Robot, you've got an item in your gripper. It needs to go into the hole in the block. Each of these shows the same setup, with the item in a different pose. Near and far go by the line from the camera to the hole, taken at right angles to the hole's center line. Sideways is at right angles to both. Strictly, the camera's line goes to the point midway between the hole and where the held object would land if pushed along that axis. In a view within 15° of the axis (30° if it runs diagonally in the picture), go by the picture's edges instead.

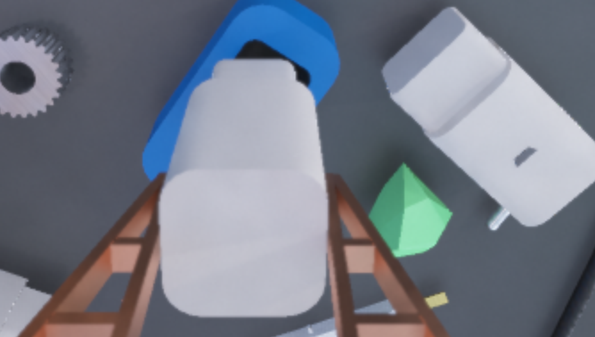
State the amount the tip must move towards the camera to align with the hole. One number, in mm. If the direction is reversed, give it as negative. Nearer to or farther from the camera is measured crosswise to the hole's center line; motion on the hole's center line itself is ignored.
-0.1
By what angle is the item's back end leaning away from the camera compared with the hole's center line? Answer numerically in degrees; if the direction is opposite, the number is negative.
0.0
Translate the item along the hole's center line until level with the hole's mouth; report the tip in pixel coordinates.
(254, 96)

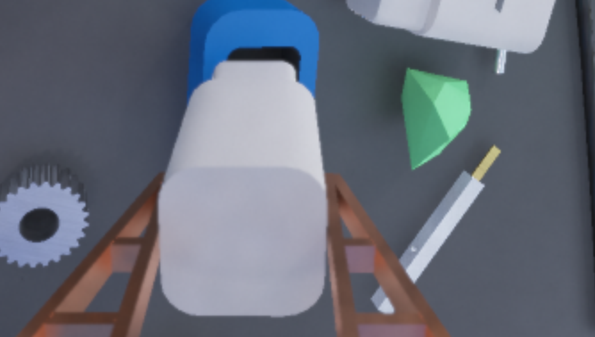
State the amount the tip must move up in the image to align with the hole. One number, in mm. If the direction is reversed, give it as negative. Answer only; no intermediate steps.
+0.1
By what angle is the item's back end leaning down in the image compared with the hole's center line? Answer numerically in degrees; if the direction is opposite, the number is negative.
+1.3
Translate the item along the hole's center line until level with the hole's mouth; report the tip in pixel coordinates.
(246, 100)

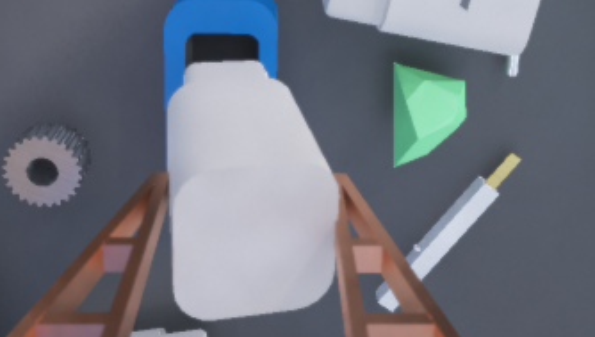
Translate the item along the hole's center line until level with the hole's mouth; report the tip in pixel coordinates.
(229, 80)

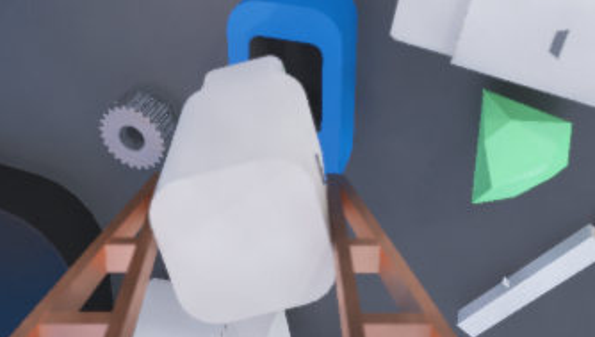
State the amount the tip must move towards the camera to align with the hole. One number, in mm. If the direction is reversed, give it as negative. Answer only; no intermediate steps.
+3.2
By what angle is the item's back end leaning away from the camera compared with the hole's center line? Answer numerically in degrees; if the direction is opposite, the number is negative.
-17.2
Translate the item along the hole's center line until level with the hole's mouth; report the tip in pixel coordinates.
(271, 87)

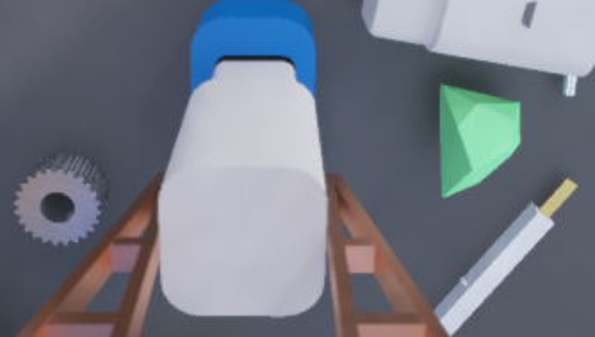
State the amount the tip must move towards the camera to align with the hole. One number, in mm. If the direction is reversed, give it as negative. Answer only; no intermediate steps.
0.0
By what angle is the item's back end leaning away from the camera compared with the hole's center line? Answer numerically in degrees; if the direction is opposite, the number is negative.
0.0
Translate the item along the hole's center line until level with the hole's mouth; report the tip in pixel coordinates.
(254, 107)

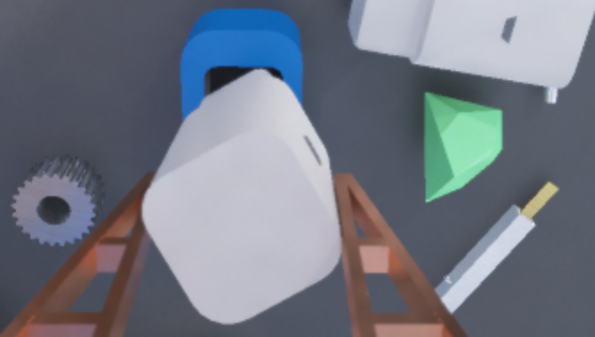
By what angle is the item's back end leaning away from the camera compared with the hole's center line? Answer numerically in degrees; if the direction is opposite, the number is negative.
-9.7
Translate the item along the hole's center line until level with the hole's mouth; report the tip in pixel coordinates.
(258, 116)

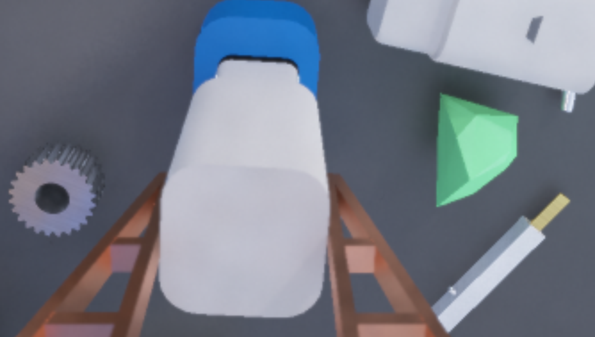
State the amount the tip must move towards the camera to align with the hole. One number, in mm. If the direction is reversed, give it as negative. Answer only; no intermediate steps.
-0.2
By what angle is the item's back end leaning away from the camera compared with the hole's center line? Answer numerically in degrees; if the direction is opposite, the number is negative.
-0.2
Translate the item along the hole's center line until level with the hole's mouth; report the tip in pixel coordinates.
(255, 107)

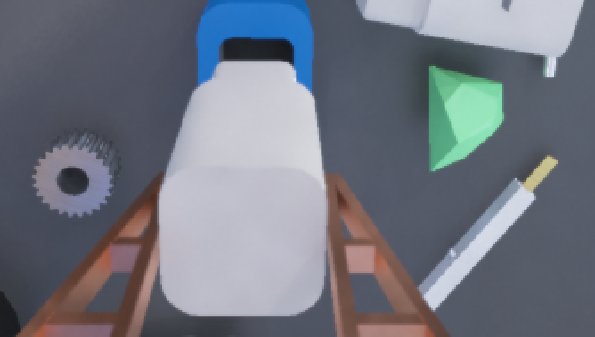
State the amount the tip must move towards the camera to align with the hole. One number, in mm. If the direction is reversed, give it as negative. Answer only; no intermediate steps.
0.0
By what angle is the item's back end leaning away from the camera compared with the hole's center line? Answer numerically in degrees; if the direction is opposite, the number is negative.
-0.1
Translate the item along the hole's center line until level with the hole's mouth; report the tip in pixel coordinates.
(256, 86)
